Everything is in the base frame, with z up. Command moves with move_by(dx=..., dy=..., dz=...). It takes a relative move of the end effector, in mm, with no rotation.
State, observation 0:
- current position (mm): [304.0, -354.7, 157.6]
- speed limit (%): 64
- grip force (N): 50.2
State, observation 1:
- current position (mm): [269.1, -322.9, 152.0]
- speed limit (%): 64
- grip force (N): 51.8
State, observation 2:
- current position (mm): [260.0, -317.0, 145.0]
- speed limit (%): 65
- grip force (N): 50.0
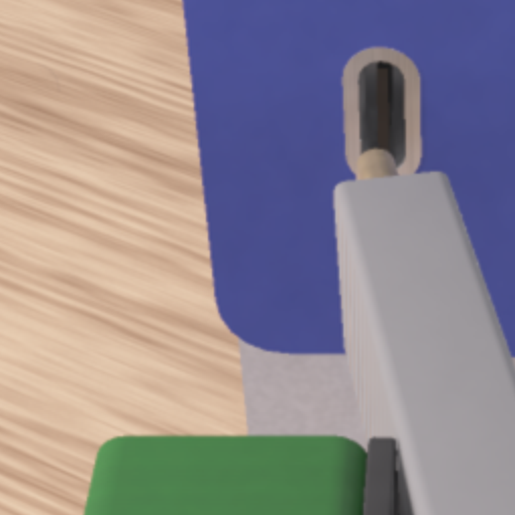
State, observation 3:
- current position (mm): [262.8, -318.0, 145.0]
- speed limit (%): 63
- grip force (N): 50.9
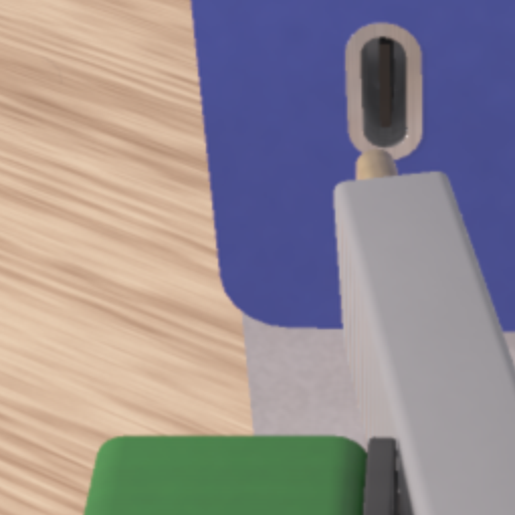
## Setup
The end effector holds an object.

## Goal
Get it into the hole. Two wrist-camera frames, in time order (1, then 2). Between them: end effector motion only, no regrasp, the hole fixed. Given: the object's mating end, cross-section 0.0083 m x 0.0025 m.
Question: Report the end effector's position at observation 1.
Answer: [269.1, -322.9, 152.0]
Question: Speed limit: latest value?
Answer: 63%
